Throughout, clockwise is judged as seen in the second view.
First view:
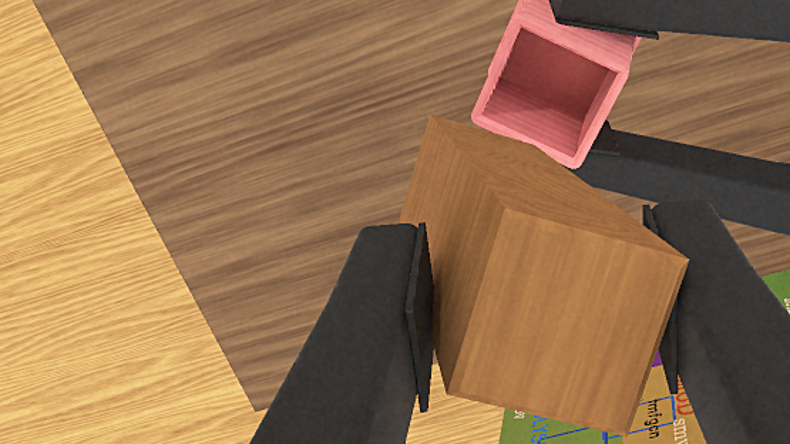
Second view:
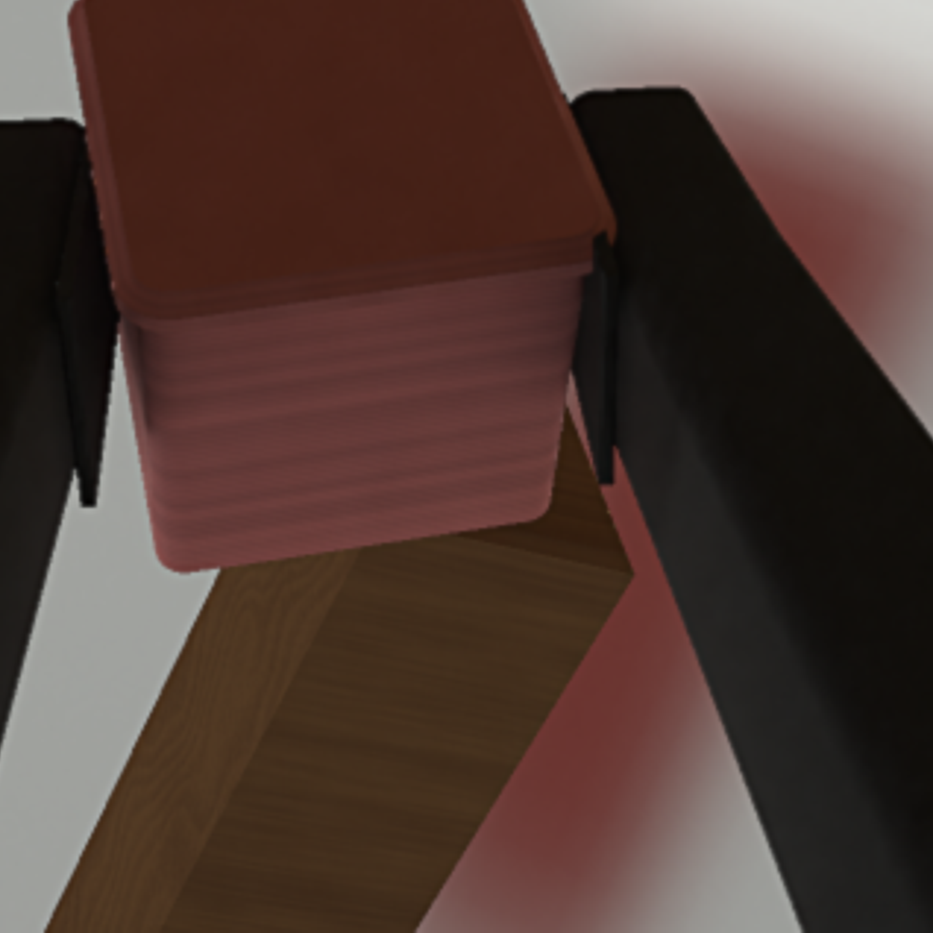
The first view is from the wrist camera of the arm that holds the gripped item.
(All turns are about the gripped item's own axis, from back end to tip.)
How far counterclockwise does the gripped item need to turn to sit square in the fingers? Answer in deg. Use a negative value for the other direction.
-22

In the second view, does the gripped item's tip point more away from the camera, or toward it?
Toward
